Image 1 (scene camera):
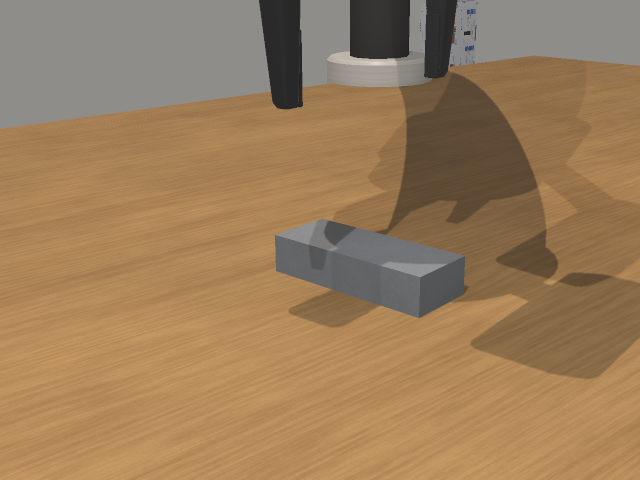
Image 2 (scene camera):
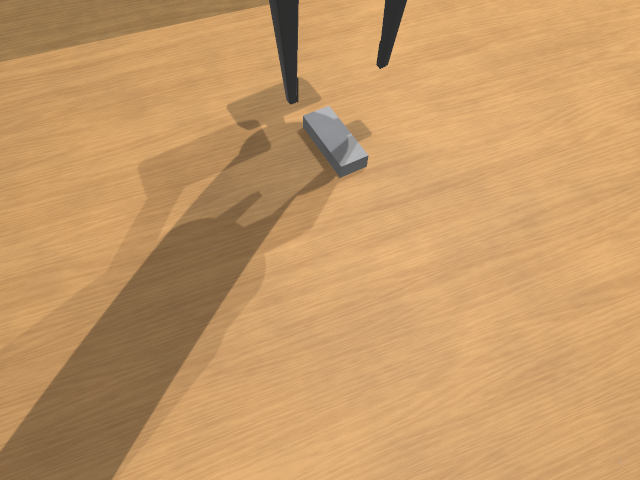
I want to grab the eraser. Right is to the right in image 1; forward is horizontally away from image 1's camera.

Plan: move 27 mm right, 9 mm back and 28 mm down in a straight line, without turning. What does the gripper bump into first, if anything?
Nothing
